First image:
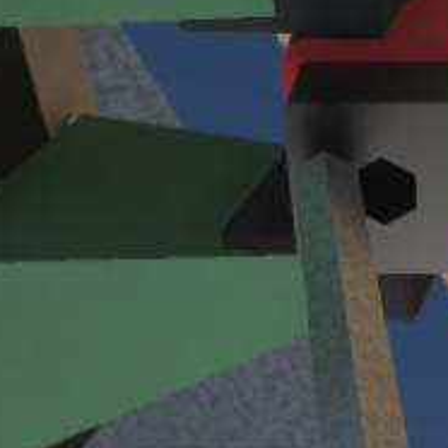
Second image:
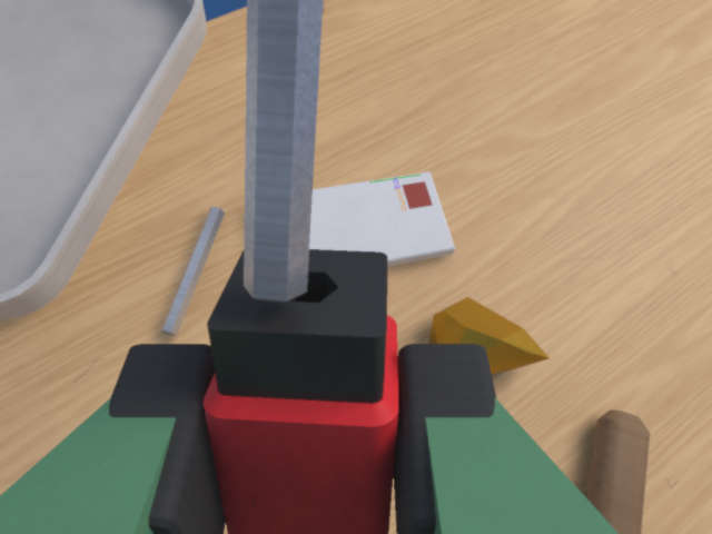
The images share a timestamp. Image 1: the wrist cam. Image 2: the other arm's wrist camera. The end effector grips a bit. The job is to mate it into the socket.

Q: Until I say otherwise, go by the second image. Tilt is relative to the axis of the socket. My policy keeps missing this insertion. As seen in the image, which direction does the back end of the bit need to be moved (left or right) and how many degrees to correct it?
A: Left, 5 degrees
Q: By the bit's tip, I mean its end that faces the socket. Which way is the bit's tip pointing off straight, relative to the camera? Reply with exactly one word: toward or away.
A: toward
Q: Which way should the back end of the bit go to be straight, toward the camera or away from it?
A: Toward the camera, by 10°.
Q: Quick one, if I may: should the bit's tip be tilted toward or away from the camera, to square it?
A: Away
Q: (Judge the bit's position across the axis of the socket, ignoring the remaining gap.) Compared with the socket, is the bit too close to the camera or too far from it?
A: Too close
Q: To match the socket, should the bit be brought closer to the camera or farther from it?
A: Farther
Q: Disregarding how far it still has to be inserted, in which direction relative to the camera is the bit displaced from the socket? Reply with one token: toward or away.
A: toward
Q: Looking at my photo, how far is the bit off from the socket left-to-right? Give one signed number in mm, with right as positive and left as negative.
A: -3.0 mm
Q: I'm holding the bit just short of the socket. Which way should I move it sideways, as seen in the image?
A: Right.
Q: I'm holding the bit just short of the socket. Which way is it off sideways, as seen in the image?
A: Left.
